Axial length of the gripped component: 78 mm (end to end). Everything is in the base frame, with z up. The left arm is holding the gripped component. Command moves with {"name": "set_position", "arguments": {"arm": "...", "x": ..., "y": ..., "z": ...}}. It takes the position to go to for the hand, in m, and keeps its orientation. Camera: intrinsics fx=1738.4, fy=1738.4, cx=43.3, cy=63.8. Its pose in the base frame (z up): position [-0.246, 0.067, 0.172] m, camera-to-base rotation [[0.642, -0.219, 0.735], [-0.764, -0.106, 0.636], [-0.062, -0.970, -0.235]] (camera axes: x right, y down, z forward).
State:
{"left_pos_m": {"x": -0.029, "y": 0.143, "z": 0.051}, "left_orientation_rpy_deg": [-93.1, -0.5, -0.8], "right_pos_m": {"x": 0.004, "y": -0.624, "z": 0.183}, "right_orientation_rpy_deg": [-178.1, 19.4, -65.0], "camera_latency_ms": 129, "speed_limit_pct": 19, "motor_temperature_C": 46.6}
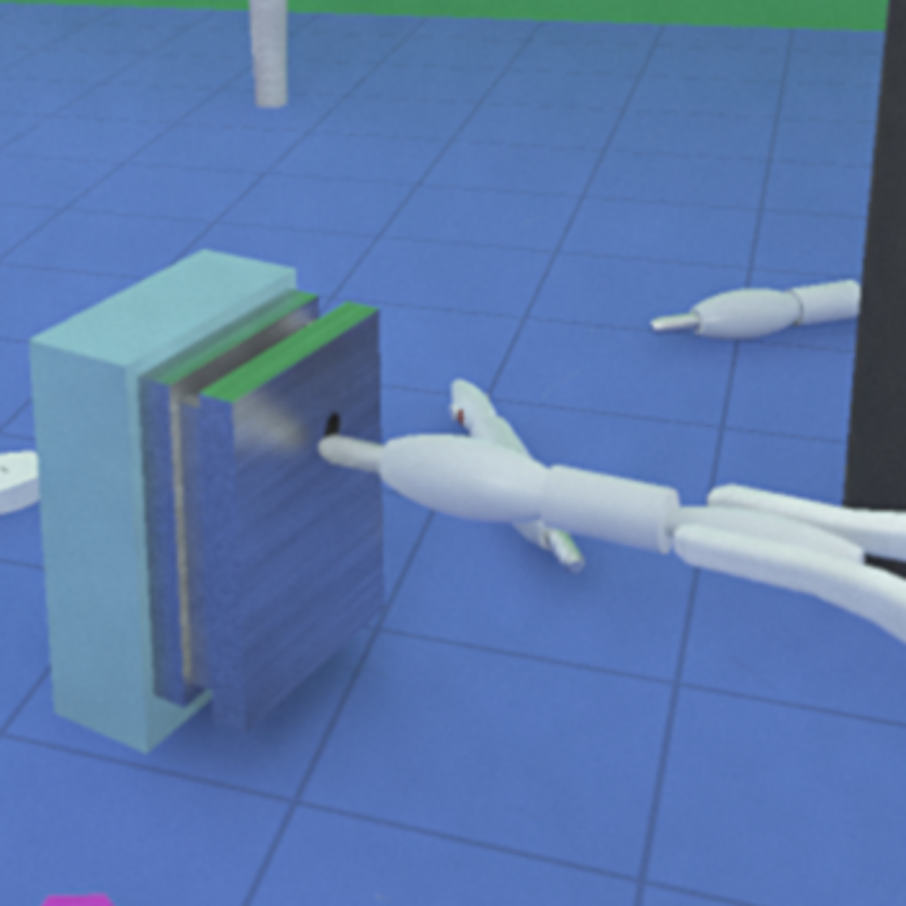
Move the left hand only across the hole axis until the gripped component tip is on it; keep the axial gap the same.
{"name": "set_position", "arguments": {"arm": "left", "x": -0.023, "y": 0.143, "z": 0.051}}

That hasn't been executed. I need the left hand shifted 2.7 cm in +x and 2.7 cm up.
{"name": "set_position", "arguments": {"arm": "left", "x": -0.002, "y": 0.143, "z": 0.078}}
